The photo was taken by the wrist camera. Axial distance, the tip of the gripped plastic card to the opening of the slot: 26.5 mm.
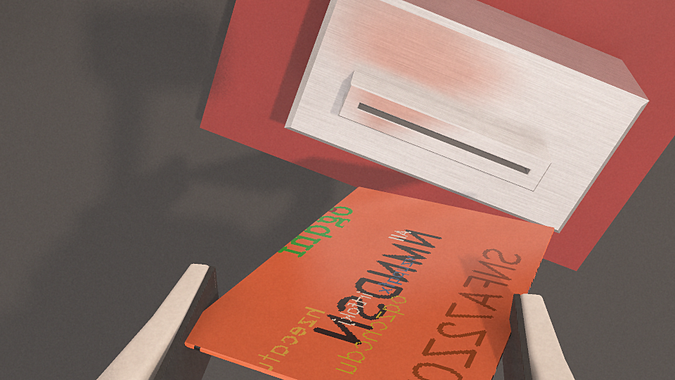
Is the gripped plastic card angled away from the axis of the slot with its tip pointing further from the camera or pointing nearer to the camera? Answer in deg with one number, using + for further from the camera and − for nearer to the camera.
12
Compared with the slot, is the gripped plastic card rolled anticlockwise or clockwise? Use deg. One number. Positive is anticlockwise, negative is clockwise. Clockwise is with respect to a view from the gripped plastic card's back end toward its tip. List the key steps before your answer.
Across its tip, its midline runs from (363, 188) to (548, 227)
Matched to the slot, that would run from (370, 160) to (537, 257)
So it's rolled about 20° anticlockwise
Answer: 20
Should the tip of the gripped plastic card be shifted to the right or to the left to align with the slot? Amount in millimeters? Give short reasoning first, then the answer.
Tip at (451, 207), slot at (444, 139)
Gap along the axis ≈ 26.5 mm
Pushed straight in, it lands at (449, 160)
Its miss has a component of 3.8 px to the right
Scale that way ≈ 3.39 px/mm
Offset = 3.8 / 3.39 = 1.1 mm
Answer: 1.1 mm left
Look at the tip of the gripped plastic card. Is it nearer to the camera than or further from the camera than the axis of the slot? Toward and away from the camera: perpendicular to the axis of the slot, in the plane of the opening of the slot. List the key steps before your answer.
Tip at (451, 207), slot at (444, 139)
Gap along the axis ≈ 26.5 mm
Pushed straight in, it lands at (449, 160)
Its miss has a component of 21.7 px further from the camera
Scale that way ≈ 2.98 px/mm
Offset = 21.7 / 2.98 = 7.3 mm
Answer: further
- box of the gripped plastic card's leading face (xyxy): [363, 187, 549, 229]
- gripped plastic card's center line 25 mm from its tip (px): (422, 242)
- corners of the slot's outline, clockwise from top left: (361, 103), (529, 169), (526, 174), (358, 109)
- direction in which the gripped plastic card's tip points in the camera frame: [0.42, -0.33, 0.85]
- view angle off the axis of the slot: 26 degrees
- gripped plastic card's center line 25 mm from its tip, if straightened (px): (453, 262)
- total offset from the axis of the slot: 7.4 mm
